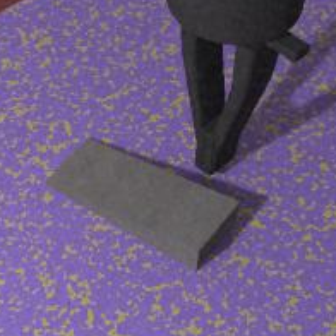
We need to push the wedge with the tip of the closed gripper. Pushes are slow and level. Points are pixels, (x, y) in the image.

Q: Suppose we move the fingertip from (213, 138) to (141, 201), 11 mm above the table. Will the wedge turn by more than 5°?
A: Yes.
